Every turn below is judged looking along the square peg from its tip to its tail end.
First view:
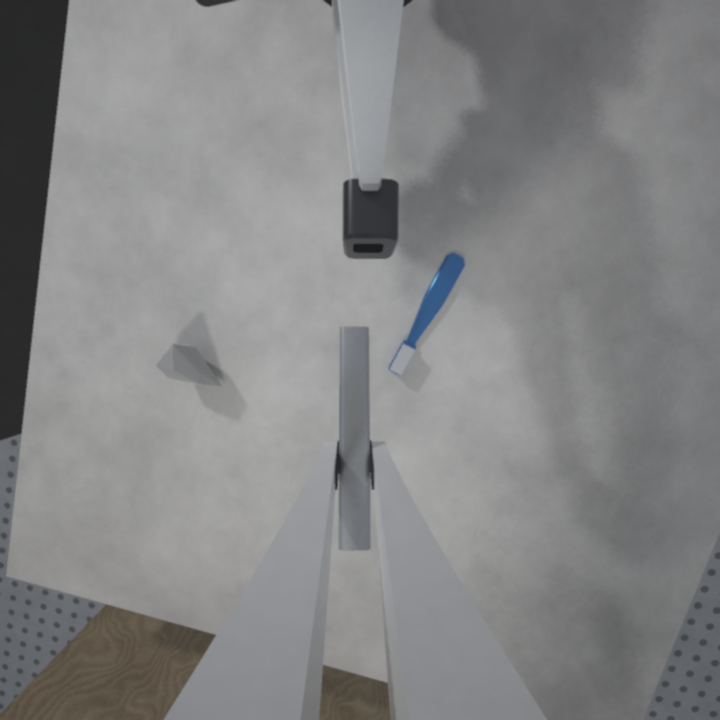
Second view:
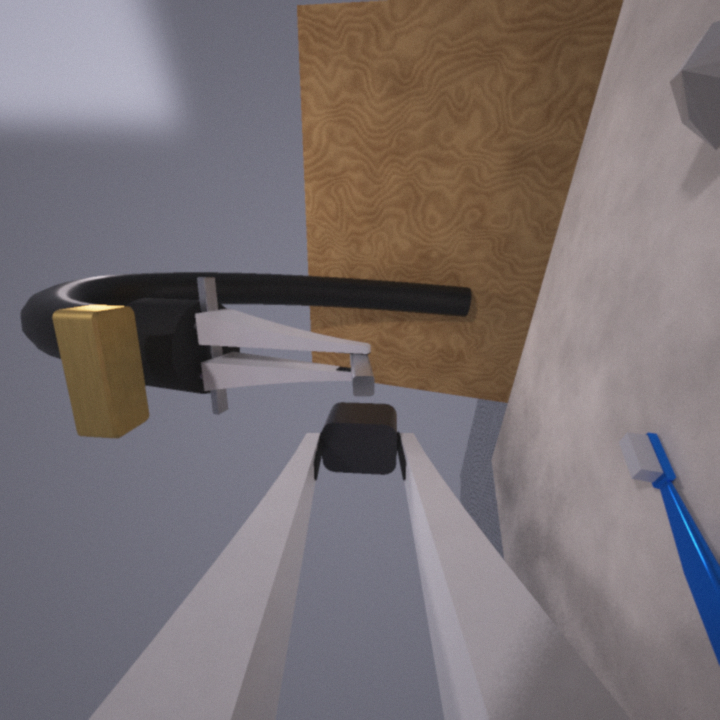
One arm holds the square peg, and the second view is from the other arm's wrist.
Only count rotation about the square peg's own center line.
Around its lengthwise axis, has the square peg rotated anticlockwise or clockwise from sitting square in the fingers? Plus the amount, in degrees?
0°
